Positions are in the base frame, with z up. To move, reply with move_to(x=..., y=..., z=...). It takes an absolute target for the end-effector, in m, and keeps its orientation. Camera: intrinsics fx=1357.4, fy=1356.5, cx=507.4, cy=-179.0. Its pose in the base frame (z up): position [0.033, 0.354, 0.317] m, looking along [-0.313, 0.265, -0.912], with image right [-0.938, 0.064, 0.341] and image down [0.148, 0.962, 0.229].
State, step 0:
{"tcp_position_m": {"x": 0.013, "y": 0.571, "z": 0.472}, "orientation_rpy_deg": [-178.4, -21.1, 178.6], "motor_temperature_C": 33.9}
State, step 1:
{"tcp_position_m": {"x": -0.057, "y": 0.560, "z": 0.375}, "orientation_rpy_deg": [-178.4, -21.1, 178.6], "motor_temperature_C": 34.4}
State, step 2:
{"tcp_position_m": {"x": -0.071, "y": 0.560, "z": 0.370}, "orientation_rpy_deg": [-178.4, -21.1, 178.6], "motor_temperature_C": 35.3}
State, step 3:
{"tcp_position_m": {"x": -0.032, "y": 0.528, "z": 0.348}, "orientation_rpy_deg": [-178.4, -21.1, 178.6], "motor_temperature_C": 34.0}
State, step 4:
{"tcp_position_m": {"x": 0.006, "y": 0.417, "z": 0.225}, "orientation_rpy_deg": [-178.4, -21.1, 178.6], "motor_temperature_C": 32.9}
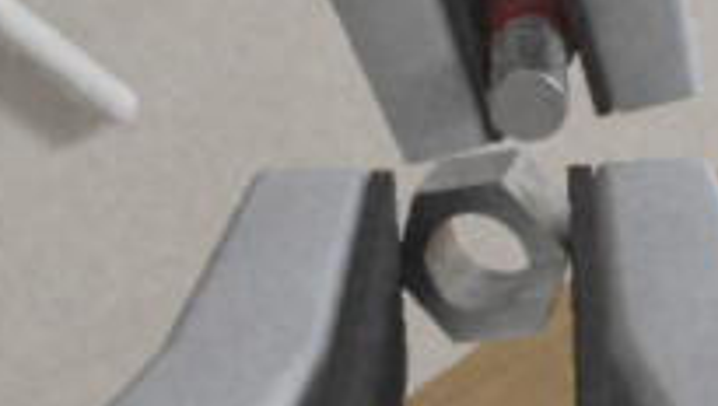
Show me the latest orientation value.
[-178.4, -21.1, 178.6]
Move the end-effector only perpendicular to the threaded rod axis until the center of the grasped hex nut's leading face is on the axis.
move_to(x=0.004, y=0.417, z=0.226)
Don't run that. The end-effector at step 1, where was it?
{"x": -0.057, "y": 0.560, "z": 0.375}
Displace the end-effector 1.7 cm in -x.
move_to(x=-0.011, y=0.417, z=0.225)
